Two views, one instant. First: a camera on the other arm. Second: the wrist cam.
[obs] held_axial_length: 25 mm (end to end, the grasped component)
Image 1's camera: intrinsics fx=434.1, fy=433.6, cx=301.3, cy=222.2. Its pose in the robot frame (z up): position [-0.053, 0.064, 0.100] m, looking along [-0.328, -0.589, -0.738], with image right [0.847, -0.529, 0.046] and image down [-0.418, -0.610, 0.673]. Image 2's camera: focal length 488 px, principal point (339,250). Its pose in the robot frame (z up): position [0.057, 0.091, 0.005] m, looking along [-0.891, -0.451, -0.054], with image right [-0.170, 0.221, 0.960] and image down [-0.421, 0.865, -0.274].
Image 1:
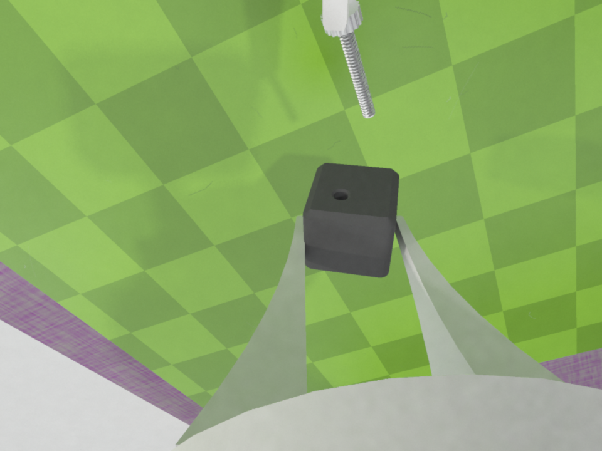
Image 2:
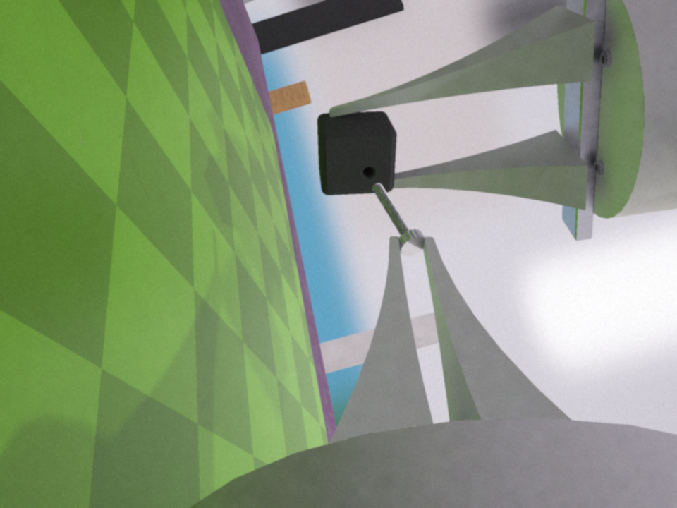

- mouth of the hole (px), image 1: (341,194)
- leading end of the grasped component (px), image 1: (369,114)
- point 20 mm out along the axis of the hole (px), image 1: (343,124)
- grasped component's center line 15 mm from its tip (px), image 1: (352,56)
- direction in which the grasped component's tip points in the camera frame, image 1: [0.33, 0.56, 0.76]
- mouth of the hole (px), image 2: (368,172)
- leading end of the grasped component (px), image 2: (376,186)
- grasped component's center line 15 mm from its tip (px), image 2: (398,221)
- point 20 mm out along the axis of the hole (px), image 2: (377,200)
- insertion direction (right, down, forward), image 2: [-0.08, -0.54, 0.84]
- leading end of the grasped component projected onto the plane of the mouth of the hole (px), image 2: (366,156)
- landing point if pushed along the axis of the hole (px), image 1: (363,194)

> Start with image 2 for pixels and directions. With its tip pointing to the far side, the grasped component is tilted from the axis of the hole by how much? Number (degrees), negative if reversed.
-19

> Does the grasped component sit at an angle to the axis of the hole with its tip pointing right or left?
left

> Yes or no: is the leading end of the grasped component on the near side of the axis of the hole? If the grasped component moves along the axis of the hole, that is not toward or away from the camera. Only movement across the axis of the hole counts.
yes

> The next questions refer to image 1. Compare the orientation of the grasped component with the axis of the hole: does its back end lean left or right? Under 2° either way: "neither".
left

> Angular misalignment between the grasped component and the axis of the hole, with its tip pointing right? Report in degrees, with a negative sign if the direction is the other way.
+16
